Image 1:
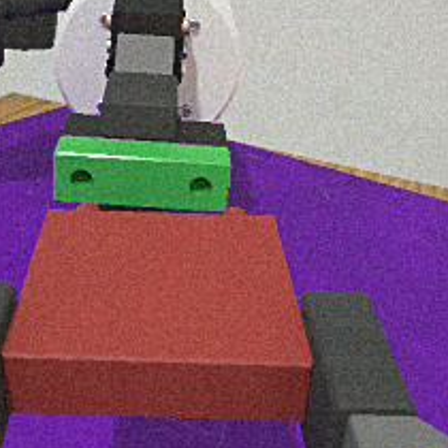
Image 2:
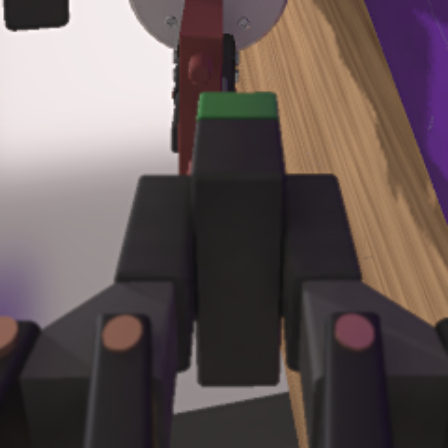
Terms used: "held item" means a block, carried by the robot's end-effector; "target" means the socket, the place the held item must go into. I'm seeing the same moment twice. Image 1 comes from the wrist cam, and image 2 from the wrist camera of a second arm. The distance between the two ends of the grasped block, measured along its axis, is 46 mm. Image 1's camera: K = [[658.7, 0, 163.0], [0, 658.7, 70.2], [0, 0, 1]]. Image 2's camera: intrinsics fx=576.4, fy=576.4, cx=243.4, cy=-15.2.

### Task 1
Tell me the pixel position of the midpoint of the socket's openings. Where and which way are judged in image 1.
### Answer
(141, 183)
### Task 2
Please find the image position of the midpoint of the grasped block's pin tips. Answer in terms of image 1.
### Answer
(160, 214)
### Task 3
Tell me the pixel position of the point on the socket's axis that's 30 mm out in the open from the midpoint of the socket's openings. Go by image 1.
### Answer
(133, 258)
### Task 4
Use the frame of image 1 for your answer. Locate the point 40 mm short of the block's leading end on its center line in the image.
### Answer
(156, 359)
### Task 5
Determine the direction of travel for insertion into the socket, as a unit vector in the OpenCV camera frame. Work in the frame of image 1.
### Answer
[0.02, -0.37, 0.93]
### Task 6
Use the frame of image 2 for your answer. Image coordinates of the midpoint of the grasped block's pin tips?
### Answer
(198, 130)
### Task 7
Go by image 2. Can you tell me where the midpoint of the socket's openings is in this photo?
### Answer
(238, 189)
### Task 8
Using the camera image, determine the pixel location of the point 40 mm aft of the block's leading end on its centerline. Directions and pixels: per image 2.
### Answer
(203, 56)
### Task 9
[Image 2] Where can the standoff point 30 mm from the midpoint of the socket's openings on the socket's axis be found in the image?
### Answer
(238, 107)
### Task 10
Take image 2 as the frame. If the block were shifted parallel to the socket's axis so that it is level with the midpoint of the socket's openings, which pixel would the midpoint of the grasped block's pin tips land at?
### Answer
(189, 210)
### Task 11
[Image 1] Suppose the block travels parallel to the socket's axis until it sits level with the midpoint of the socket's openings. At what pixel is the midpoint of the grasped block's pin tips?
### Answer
(163, 150)
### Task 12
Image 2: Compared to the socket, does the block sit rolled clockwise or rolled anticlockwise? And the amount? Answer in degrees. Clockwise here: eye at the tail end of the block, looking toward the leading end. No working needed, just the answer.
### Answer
anticlockwise, 2 deg
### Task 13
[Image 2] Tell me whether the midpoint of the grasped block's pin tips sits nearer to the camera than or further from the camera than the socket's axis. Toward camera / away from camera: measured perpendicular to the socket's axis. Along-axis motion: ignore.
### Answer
further
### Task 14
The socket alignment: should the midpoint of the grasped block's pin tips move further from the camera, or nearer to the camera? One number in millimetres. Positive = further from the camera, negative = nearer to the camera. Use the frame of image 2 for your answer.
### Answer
-5.6
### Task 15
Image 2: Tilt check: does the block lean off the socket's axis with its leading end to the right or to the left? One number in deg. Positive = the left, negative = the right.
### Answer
-2
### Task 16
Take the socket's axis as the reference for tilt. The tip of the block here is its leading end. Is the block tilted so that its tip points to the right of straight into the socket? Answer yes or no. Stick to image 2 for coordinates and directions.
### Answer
yes
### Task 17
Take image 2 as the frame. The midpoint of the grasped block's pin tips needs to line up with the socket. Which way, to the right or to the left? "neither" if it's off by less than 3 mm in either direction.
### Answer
right
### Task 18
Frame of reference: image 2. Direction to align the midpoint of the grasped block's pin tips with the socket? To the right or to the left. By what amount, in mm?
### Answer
right, 9.4 mm
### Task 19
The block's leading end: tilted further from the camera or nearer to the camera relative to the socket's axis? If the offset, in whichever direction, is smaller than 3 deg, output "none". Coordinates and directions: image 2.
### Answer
none
